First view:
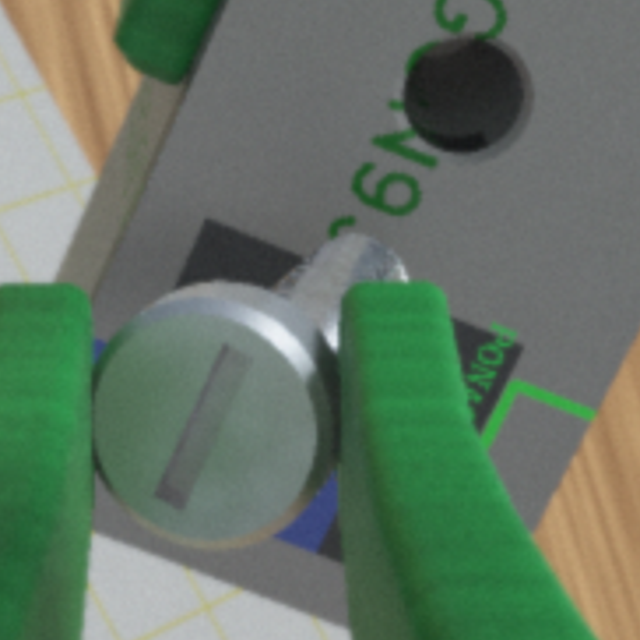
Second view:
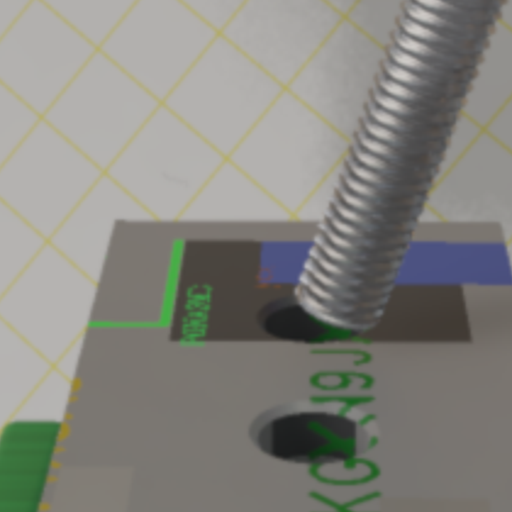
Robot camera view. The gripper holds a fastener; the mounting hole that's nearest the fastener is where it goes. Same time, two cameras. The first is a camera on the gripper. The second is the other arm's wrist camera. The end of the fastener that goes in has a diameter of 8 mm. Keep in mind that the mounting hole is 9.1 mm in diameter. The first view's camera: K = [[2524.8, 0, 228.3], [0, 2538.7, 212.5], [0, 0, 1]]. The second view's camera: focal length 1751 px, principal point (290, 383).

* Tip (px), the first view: (357, 284)
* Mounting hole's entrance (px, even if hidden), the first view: (348, 339)
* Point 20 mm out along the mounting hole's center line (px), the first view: (362, 450)
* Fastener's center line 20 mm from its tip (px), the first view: (296, 340)
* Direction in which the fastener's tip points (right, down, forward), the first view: [0.25, -0.16, 0.95]
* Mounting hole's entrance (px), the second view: (313, 317)
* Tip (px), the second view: (337, 306)
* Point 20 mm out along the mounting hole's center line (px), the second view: (315, 107)
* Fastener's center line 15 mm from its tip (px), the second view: (395, 155)
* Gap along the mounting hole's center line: 4 mm
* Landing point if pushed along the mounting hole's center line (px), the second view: (336, 346)
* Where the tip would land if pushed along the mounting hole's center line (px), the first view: (354, 266)
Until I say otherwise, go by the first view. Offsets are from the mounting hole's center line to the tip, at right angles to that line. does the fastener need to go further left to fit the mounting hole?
yes
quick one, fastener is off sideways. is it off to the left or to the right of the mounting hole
to the right
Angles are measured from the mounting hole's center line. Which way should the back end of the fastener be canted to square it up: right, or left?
It should be canted right.
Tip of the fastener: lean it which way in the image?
Left
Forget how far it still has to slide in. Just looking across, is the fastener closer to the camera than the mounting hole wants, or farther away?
closer
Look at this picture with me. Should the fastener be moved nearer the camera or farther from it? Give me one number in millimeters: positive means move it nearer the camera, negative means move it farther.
-6 mm
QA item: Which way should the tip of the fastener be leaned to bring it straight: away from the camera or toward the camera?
The tip should be leaned 12° toward the camera.
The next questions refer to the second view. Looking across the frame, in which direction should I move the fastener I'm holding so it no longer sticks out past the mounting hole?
To the left.
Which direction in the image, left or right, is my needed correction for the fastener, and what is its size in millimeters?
Left, 2 mm
